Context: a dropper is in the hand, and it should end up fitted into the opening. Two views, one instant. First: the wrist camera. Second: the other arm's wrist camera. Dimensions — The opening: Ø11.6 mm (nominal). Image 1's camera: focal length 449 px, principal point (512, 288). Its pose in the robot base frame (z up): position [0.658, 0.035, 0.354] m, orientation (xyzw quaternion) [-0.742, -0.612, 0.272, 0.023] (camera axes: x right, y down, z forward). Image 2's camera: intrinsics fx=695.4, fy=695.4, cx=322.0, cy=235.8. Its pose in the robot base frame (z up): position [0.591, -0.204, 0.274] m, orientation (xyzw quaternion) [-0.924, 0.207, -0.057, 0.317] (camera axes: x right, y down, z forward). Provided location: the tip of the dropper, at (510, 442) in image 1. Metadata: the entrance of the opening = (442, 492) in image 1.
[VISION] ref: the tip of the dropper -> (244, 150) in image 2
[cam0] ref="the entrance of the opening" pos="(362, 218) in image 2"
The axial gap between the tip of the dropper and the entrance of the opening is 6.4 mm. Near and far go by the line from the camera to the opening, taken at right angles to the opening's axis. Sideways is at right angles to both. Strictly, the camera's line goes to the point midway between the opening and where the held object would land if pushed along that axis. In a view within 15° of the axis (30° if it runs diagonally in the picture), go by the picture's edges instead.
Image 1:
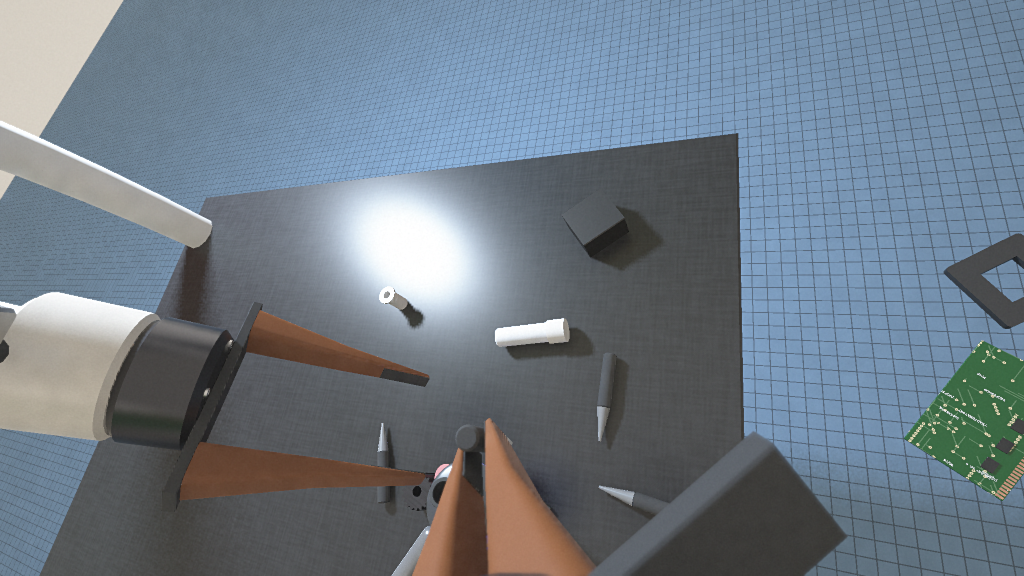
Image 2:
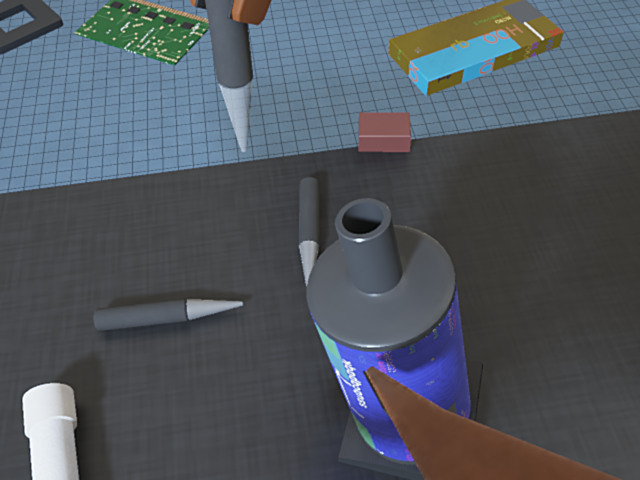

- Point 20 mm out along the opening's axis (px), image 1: (426, 486)
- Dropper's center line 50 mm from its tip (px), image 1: (479, 439)
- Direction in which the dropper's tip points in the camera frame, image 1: [0.26, 0.34, 0.90]
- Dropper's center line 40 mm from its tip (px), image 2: (229, 29)
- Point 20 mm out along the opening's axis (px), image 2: (349, 167)
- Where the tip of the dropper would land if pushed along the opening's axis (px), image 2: (250, 164)
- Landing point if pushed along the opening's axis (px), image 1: (514, 445)
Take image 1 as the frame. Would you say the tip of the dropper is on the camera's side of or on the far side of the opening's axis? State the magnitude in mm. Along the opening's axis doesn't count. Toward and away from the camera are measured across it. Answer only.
Camera's side, 23 mm
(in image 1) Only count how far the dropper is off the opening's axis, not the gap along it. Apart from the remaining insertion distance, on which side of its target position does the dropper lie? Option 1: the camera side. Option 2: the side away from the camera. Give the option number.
1
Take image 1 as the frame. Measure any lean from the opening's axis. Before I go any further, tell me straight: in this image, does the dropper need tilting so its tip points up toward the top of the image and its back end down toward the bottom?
No
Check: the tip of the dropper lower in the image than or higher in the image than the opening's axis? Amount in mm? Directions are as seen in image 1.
Higher, 38 mm
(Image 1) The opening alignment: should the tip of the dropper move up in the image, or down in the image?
Down
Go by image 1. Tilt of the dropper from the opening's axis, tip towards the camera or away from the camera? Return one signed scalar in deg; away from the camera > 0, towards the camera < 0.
+6
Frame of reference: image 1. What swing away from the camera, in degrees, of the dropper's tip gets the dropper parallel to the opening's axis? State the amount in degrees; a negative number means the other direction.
-6
